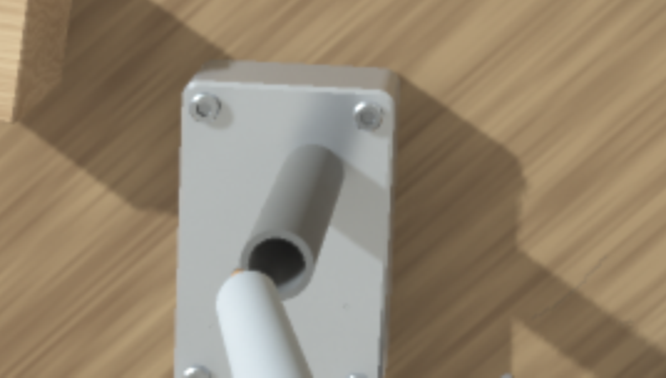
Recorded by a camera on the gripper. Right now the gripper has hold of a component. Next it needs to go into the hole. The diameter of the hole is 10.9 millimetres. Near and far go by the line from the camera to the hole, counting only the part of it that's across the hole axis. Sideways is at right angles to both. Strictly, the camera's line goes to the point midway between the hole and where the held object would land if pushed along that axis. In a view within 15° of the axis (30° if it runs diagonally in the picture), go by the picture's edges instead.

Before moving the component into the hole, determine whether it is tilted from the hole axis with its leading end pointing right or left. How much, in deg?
11.4° left

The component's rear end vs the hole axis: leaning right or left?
right

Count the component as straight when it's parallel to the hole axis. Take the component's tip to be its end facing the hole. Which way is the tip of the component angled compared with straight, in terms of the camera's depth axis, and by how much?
Away from the camera, 15.6°

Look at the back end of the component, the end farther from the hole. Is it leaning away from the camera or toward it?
Toward it

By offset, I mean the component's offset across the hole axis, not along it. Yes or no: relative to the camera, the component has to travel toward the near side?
No

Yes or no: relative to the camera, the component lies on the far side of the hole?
No
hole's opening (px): x=276, y=265
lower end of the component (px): x=237, y=270
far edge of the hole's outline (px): x=265, y=291
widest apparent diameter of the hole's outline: 58 px
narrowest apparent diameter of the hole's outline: 55 px
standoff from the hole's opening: 3.28 cm
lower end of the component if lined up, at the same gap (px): x=241, y=355
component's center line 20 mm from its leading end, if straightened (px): x=209, y=331
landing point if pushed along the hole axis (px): x=273, y=191
